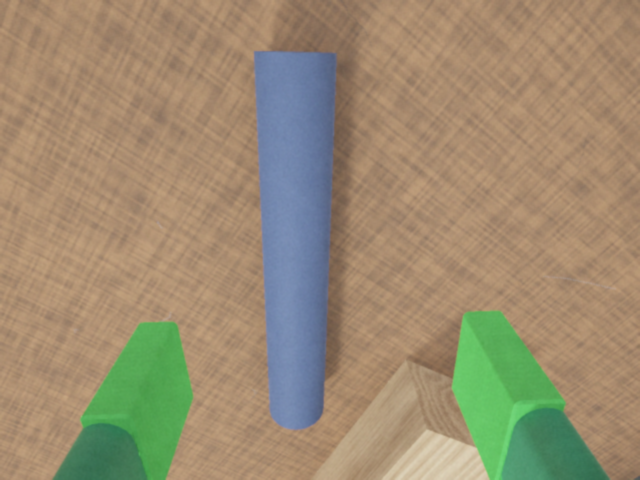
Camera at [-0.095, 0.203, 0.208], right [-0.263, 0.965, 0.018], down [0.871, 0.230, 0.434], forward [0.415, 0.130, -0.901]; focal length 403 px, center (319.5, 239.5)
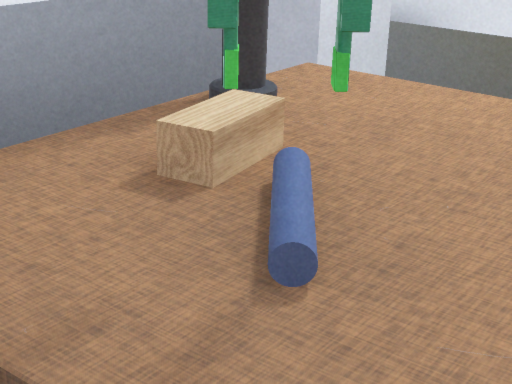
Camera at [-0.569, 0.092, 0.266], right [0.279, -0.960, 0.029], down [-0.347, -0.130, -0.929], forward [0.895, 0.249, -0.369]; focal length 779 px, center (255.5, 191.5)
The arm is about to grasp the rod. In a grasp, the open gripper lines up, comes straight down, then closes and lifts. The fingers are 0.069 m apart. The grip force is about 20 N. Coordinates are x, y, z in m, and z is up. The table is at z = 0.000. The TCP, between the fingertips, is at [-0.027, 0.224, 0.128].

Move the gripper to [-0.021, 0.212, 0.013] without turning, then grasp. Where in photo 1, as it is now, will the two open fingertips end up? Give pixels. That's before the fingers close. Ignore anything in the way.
[224, 206] and [358, 202]

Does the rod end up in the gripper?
Yes.
